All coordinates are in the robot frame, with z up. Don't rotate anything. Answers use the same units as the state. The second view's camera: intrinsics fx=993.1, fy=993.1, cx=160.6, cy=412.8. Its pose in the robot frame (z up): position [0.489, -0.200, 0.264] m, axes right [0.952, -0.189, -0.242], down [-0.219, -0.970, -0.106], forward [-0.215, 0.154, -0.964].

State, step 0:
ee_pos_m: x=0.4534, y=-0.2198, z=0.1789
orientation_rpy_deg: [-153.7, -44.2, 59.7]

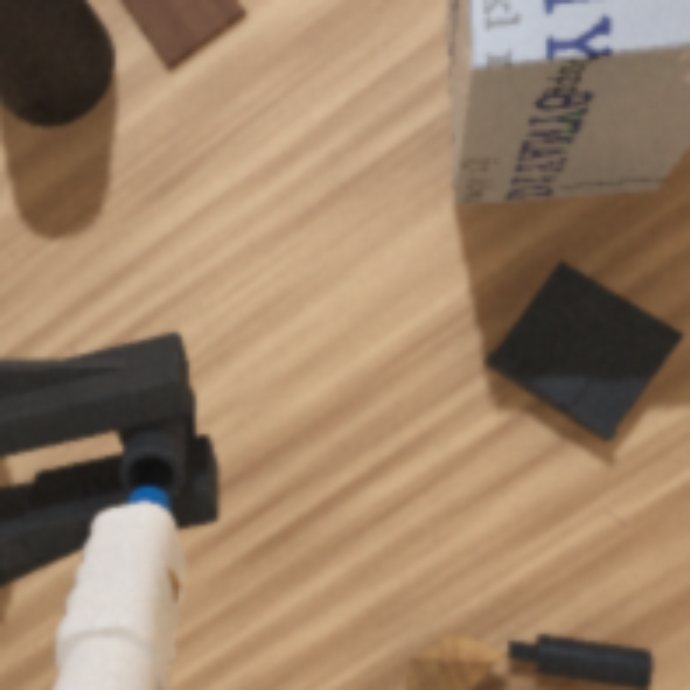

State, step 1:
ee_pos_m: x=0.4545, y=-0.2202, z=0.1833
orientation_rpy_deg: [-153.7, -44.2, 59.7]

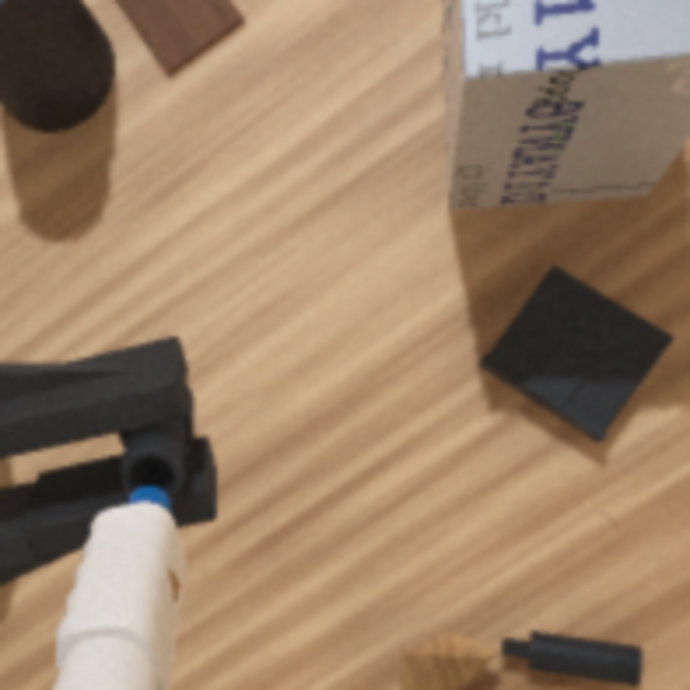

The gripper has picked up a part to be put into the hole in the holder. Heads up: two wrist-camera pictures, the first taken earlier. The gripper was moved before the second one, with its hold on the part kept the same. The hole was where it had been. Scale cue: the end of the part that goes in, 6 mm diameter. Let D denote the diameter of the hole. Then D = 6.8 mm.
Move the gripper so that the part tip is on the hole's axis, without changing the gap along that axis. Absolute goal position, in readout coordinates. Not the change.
x=0.4543, y=-0.2203, z=0.1833
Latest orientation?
[-153.7, -44.2, 59.7]
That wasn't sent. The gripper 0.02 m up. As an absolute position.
x=0.4545, y=-0.2202, z=0.2033
